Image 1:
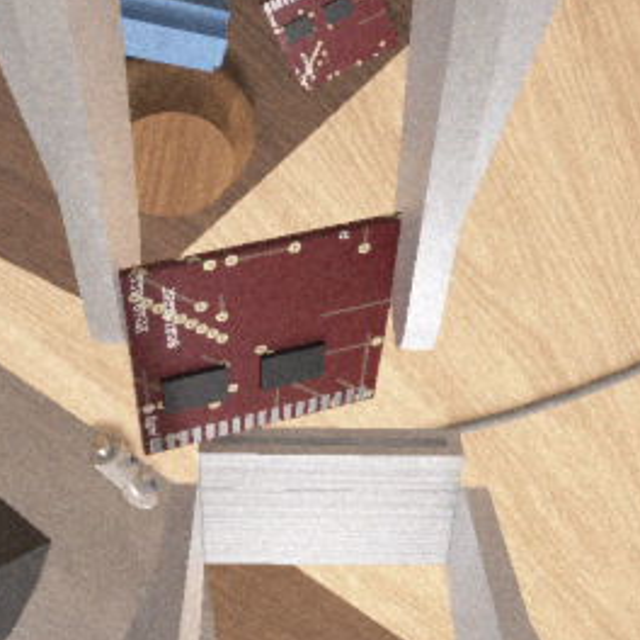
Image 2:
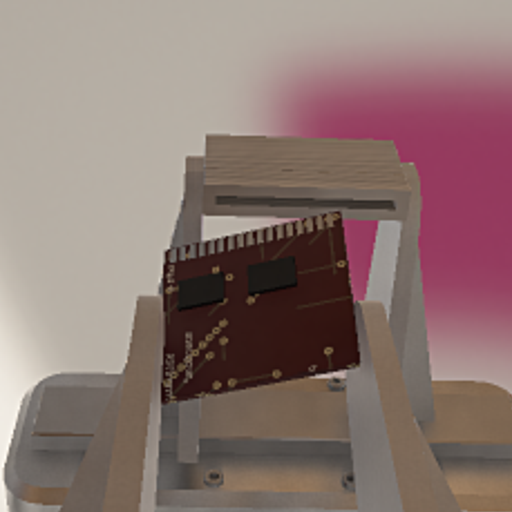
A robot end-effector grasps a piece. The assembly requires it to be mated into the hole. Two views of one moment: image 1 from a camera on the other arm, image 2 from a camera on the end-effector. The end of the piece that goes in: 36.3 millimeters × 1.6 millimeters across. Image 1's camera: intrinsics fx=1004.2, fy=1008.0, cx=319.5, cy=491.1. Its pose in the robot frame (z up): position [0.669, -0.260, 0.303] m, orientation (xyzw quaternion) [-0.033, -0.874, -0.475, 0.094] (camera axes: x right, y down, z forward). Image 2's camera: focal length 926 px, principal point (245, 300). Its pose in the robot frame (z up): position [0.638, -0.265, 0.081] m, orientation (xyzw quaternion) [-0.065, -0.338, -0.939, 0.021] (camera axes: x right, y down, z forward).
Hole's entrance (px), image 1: (331, 441)
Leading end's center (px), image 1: (260, 422)
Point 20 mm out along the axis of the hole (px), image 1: (337, 332)
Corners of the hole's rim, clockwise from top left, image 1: (215, 435), (445, 438), (447, 446), (214, 443)
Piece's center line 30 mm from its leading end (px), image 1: (264, 279)
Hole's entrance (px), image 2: (306, 203)
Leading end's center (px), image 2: (251, 232)
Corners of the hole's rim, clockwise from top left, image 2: (215, 195), (397, 201), (396, 210), (215, 204)
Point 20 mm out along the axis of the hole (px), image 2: (314, 254)
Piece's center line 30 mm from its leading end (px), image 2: (257, 355)
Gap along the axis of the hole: 6 mm
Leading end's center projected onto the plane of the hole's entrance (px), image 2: (250, 217)
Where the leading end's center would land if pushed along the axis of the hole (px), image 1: (261, 455)
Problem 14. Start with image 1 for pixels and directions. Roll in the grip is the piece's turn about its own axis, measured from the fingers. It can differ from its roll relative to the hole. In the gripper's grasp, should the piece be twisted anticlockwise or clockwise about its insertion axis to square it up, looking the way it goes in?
Clockwise
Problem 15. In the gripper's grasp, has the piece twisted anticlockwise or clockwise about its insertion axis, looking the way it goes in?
Anticlockwise
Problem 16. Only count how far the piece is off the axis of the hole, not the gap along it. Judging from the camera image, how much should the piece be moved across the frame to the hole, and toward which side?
11 mm toward the right
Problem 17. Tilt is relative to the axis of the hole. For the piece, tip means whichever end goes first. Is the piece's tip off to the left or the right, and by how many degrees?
The left, 2°
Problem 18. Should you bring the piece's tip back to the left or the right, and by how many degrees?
The right, 2°
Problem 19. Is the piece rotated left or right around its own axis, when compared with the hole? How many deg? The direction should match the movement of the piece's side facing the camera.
Right, 20°
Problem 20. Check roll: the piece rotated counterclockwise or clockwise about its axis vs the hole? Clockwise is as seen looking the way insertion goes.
Counterclockwise
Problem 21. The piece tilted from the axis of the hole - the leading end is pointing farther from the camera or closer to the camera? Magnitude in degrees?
Farther, 16°
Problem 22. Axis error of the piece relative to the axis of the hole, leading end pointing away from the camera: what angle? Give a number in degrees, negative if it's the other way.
16
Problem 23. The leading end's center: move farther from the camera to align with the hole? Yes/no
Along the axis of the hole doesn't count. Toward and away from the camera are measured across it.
Yes
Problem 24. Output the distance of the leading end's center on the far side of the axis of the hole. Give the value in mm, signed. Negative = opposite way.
-4
